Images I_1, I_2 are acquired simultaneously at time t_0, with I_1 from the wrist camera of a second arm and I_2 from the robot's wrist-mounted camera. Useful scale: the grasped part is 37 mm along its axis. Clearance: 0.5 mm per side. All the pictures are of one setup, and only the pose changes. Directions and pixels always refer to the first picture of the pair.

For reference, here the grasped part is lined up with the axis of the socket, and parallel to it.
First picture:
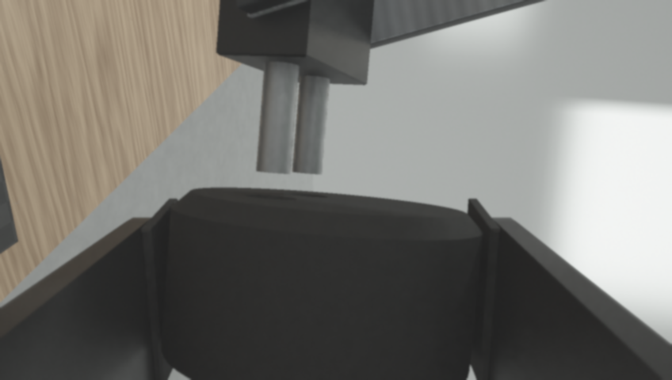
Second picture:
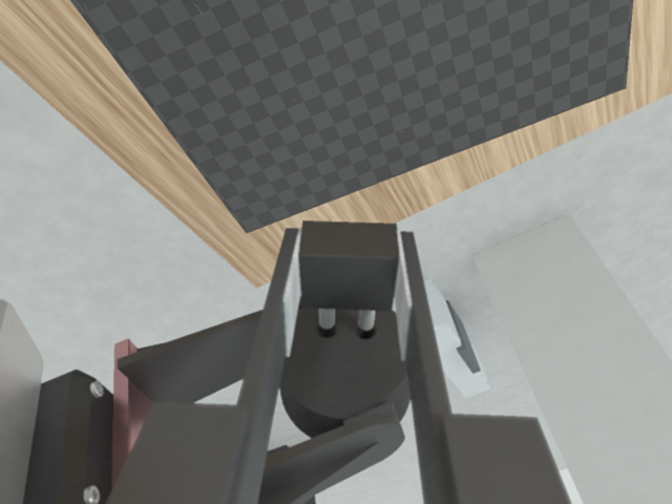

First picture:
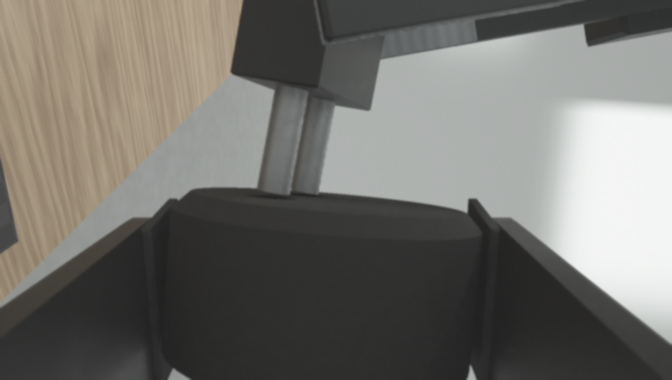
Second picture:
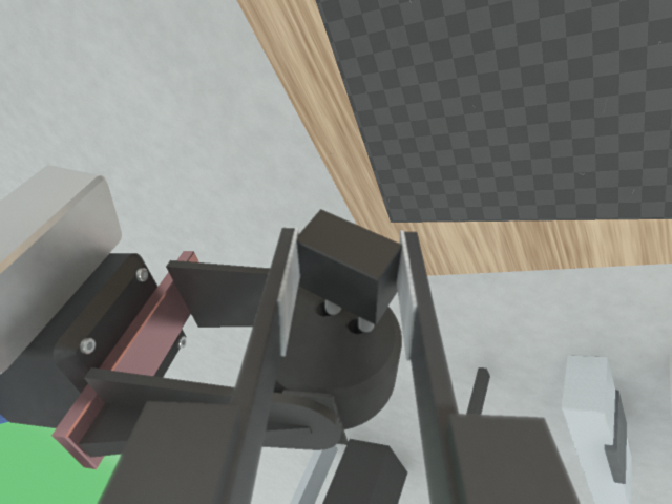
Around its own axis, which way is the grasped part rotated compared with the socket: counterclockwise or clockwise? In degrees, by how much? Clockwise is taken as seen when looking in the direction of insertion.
counterclockwise, 1°

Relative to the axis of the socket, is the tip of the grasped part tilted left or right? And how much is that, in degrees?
left, 6°
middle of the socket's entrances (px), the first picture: (289, 196)
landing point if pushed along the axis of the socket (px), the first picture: (289, 194)
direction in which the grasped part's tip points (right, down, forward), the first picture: [-0.19, 0.98, 0.06]
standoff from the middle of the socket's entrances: 0.05 cm

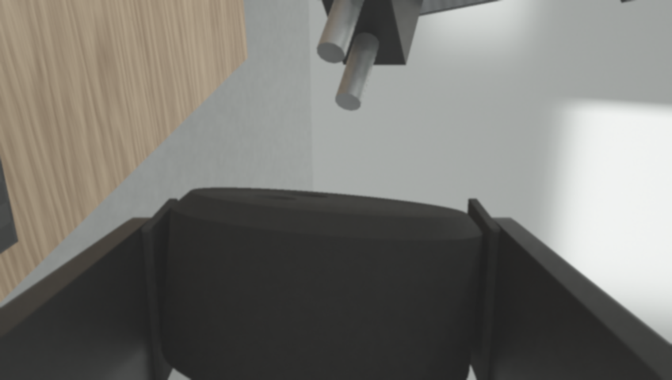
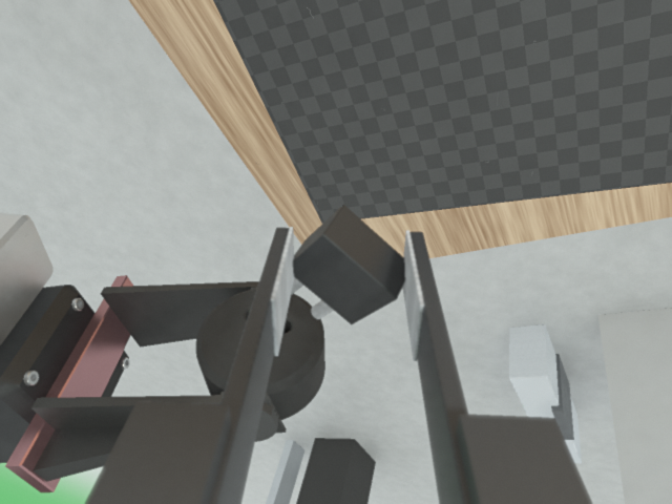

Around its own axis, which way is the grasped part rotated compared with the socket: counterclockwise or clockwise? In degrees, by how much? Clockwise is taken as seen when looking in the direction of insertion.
0°

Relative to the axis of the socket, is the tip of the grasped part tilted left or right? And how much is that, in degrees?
left, 12°
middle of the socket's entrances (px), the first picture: (289, 196)
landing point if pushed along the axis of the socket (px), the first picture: (330, 194)
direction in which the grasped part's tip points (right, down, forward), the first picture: [-0.25, 0.84, -0.49]
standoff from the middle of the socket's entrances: 1.97 cm

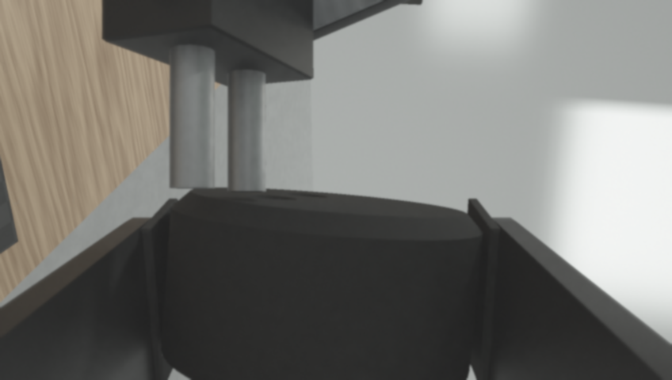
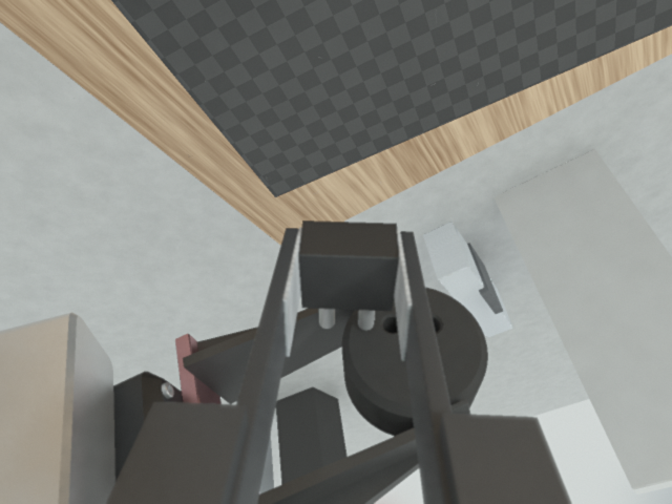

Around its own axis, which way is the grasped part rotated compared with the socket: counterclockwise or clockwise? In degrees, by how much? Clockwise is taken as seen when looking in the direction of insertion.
0°

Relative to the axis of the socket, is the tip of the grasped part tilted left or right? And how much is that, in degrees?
right, 5°
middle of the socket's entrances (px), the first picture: (289, 196)
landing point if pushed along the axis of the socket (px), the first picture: (220, 201)
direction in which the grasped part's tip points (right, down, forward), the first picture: [0.01, 1.00, -0.04]
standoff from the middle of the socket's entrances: 0.13 cm

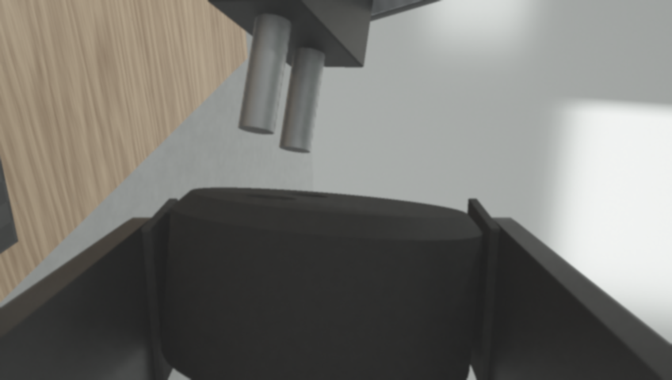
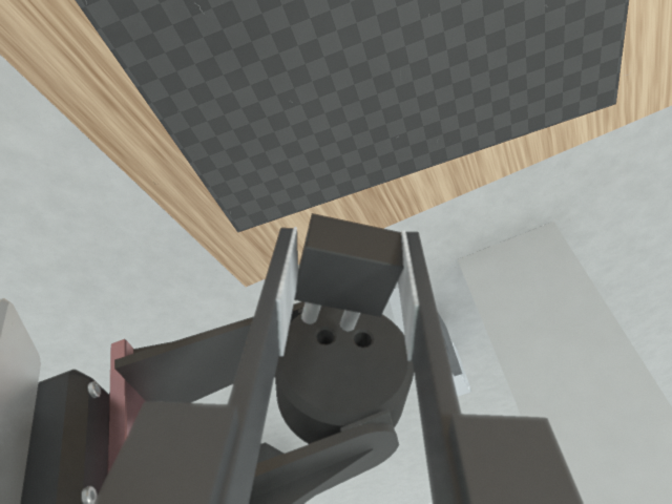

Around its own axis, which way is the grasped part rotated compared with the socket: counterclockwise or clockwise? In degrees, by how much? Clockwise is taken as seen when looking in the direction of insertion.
clockwise, 2°

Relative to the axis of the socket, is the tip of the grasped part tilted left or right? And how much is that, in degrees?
left, 4°
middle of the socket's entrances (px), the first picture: (289, 196)
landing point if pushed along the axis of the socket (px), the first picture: (272, 196)
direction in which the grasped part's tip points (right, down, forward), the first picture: [-0.14, 0.98, -0.10]
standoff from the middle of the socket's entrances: 0.79 cm
